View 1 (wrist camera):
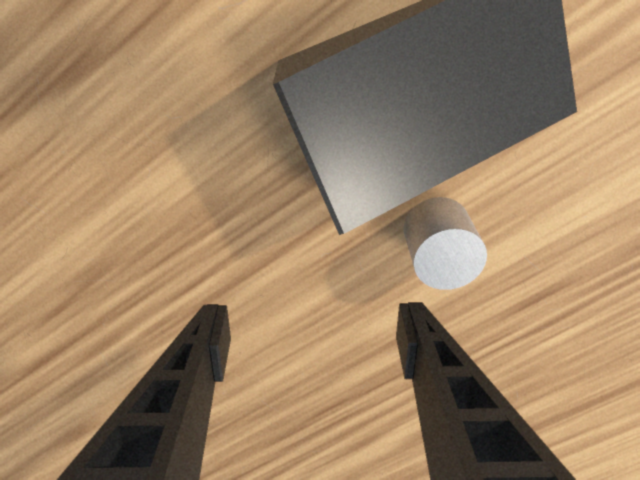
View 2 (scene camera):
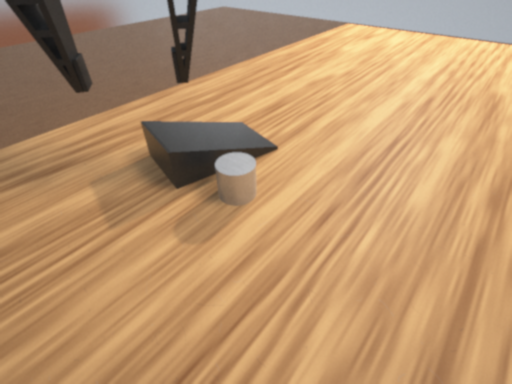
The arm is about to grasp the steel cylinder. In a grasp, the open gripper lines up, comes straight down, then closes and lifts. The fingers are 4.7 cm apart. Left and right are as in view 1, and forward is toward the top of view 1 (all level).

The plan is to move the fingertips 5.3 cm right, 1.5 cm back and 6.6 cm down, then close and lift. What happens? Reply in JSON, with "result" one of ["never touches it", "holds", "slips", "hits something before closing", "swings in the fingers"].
{"result": "holds"}

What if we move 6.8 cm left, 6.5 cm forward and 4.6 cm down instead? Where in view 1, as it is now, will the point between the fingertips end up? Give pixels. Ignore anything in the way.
(76, 44)

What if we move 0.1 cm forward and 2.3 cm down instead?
(313, 270)
